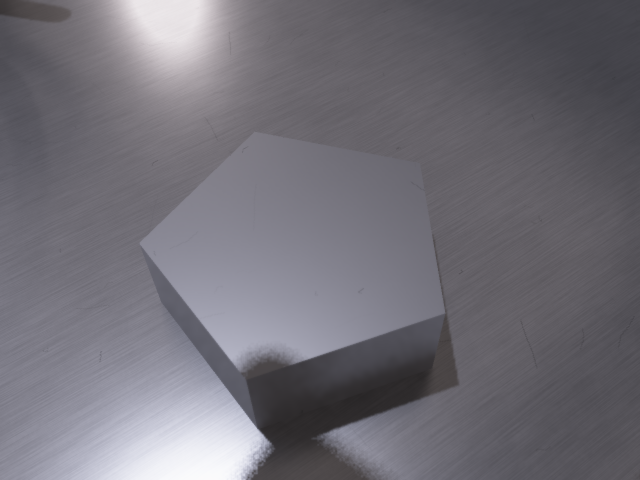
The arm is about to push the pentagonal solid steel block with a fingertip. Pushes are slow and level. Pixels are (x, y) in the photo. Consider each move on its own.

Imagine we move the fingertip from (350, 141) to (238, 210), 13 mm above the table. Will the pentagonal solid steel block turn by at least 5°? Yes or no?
Yes

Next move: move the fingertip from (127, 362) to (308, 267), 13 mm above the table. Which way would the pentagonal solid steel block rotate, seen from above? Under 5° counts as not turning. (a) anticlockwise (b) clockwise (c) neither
c

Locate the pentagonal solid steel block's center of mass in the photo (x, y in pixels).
(303, 268)
